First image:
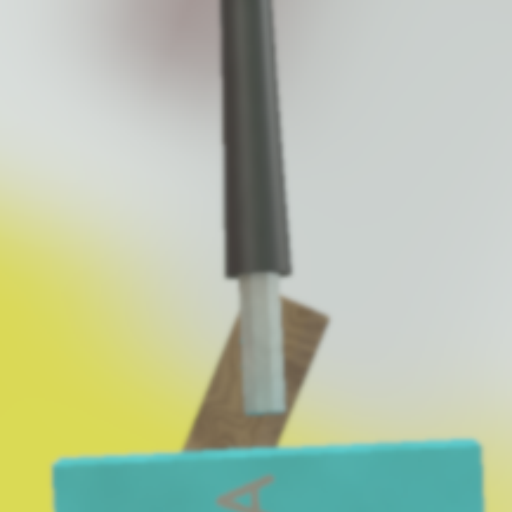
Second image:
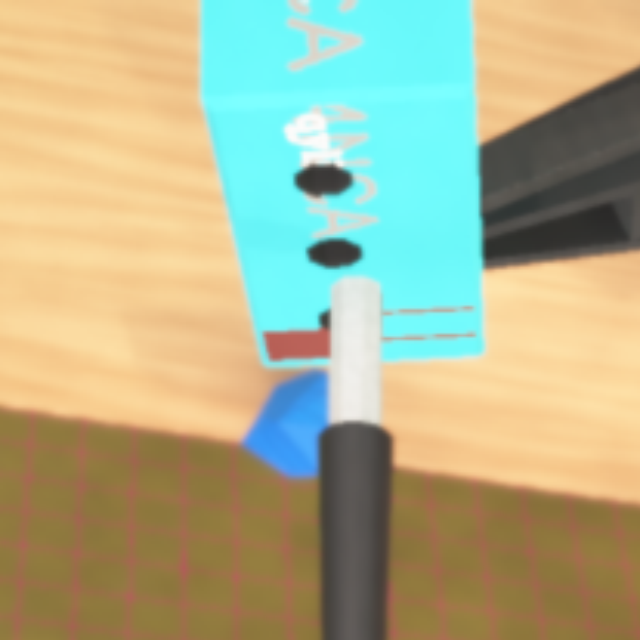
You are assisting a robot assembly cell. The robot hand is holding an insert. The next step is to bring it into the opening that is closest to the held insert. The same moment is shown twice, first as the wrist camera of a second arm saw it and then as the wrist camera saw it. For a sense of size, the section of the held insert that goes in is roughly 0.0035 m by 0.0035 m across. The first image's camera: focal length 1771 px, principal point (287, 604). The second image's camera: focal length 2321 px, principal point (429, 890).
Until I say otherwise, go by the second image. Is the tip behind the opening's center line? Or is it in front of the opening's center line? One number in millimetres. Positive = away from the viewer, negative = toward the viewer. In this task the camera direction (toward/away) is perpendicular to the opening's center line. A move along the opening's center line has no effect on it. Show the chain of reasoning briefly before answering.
The second image: tip at (356, 288), opening at (334, 253)
The first image: tip at (264, 413), opening at (263, 449)
Let g be the gap along the axis, d the offset away from the second image's camera, and s the offset to the right in the second image
s ≈ 1.5 mm
In the second image it looks 2.4 mm out along the axis: 0.86 g + 0.51 d = 2.4
In the first image it looks 0.3 mm across the axis (right is positive): -0.99 d - 0.13 s = 0.3
Solving: g = 3.1 mm, d = -0.5 mm
Final answer: -0.5

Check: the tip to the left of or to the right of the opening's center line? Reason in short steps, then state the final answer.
Tip at (356, 288), opening at (334, 253)
Gap along the axis ≈ 3.1 mm
Pushed straight in, it lands at (355, 249)
Its miss has a component of 21.1 px to the right
Scale that way ≈ 14.17 px/mm
Offset = 21.1 / 14.17 = 1.5 mm
Final answer: Right

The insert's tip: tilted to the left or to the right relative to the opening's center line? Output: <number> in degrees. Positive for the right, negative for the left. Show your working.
Tip at (356, 288)
20 mm back along its center line: (354, 552)
If it were straight, that would be at (363, 552)
The difference has a component of 8.6 px to the left
At about 14.74 px/mm, that's 8.6 / 14.74 = 0.6 mm
Its back end leans asin(0.6 / 20) = 2° that way, so its tip points to the right
Final answer: 2

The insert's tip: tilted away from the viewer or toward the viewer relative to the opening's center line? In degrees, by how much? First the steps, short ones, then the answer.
If it were straight, the insert would be seen about 60° from end-on
It's seen about 60° from end-on
Its back end leans 60 - 60 = 0°
Final answer: 0 deg
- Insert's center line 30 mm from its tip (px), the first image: (248, 57)
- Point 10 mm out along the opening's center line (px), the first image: (257, 332)
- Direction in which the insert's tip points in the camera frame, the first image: [0.05, 1.00, 0.05]
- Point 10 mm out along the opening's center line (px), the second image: (337, 381)
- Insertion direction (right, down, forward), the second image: [-0.03, -0.96, 0.27]
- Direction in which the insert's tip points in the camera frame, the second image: [0.00, -0.96, 0.26]
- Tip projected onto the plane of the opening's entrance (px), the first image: (266, 449)

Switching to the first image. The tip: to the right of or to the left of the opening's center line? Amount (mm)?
Right, 0.3 mm
